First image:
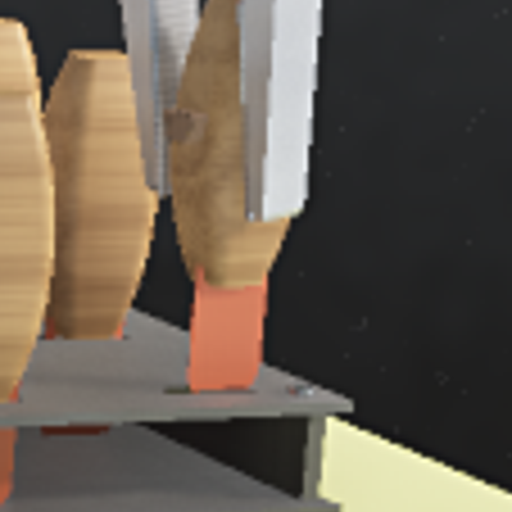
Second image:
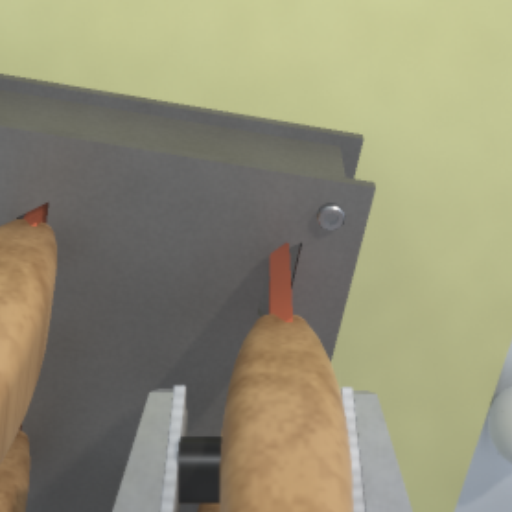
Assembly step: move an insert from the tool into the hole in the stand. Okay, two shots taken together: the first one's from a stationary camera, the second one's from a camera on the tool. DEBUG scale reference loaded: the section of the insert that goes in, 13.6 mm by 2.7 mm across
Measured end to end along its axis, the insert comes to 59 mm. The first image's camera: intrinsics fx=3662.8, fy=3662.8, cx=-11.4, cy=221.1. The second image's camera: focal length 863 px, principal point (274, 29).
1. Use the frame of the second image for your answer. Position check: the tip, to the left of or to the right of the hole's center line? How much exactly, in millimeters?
0.2 mm right
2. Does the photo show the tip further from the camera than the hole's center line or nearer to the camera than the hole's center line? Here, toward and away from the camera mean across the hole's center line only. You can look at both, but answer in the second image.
nearer
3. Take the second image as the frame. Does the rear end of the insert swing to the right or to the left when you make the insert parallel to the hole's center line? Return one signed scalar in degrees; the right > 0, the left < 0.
0
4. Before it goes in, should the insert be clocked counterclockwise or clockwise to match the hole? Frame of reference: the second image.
clockwise
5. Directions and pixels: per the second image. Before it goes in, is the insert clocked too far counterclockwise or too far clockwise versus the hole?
counterclockwise
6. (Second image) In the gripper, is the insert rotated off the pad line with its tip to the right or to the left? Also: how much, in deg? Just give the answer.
0°
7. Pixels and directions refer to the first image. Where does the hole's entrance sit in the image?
(203, 389)
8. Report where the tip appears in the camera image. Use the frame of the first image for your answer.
(216, 387)
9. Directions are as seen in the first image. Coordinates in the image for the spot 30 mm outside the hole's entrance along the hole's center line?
(221, 187)
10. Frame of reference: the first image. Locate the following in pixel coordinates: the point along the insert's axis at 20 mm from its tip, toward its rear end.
(228, 253)
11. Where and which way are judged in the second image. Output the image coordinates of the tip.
(278, 274)
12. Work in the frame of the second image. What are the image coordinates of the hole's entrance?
(277, 287)
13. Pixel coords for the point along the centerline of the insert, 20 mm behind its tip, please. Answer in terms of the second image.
(281, 368)
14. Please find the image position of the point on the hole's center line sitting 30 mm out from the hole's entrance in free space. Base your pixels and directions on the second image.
(281, 444)
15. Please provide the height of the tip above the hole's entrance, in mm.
0.1
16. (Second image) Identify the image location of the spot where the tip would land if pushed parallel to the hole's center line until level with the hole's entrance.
(278, 274)
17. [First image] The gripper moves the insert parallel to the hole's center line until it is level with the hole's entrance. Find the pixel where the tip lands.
(216, 388)
